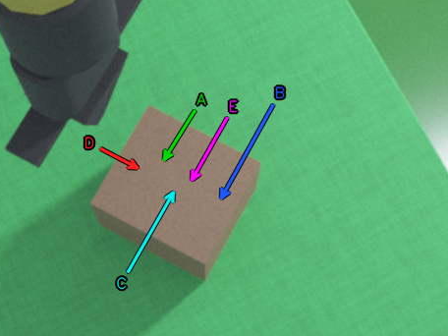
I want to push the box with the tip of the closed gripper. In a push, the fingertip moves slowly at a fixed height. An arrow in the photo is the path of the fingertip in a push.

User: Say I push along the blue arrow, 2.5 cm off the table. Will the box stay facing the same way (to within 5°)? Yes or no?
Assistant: No

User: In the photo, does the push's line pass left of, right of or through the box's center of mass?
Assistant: Right of it
